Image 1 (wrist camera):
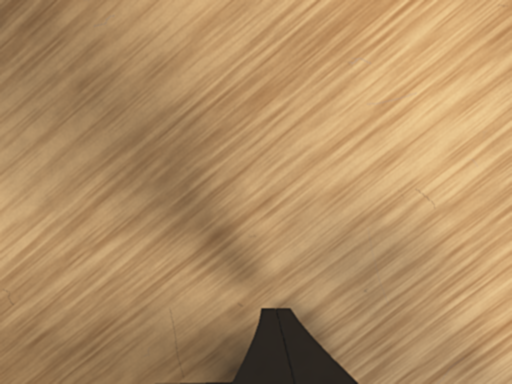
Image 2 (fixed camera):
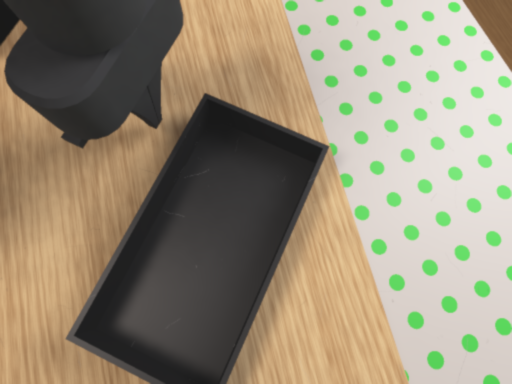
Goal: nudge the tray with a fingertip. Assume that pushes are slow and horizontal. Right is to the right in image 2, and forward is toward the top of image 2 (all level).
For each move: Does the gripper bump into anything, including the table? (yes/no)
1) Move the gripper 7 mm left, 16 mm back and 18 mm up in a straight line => no
